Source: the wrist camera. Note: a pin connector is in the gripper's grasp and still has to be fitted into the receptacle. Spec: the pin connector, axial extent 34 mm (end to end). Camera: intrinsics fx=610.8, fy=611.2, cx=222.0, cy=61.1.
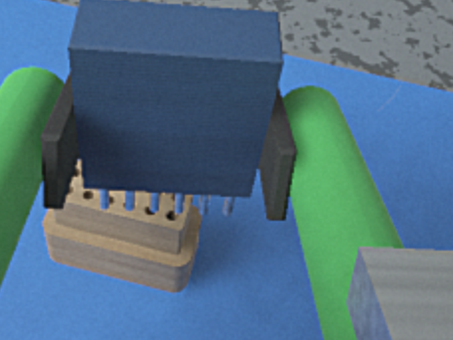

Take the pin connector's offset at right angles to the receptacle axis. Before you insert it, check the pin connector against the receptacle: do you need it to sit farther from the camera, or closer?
Farther
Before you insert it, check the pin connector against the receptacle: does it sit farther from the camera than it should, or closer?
Closer
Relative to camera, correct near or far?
Far
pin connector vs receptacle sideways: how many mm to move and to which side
6.8 mm, left
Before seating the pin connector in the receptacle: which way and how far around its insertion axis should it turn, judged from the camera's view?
clockwise 13°
